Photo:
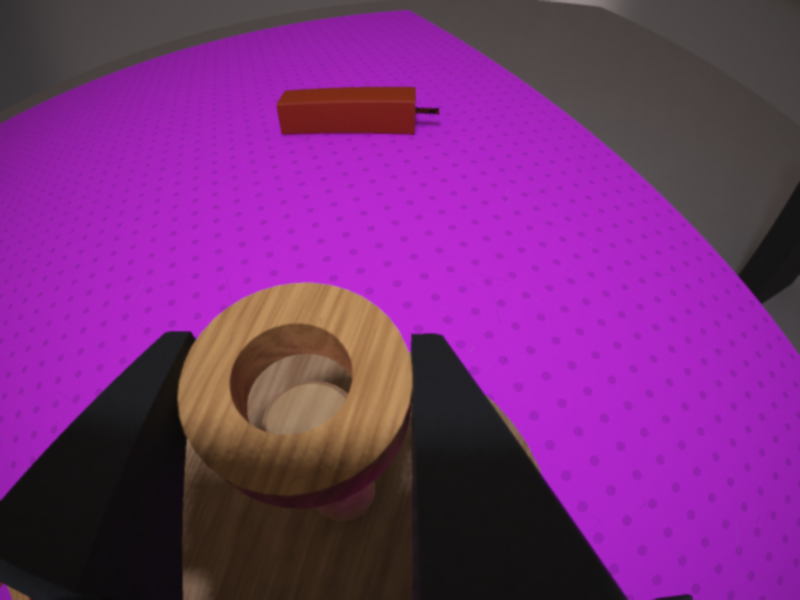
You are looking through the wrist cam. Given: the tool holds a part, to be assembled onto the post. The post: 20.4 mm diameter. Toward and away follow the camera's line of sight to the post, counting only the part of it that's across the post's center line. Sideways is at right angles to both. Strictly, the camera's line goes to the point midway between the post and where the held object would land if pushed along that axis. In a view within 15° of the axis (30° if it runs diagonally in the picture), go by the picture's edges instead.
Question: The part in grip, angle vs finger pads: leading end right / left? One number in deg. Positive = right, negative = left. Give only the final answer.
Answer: 0.0
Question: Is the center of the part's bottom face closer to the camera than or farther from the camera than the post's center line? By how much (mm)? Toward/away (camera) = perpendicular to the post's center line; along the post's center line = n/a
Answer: 4 mm farther
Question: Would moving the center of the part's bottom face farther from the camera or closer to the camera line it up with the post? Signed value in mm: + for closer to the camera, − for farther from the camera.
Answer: +4
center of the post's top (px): (309, 422)
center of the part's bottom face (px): (301, 402)
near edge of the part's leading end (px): (348, 497)
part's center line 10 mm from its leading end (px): (290, 377)
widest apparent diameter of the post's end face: 88 px
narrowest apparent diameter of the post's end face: 80 px
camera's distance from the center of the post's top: 8.6 cm
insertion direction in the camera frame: [0.00, 0.63, 0.78]
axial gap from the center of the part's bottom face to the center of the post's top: 1 mm
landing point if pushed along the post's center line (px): (302, 405)
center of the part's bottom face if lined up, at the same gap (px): (307, 420)
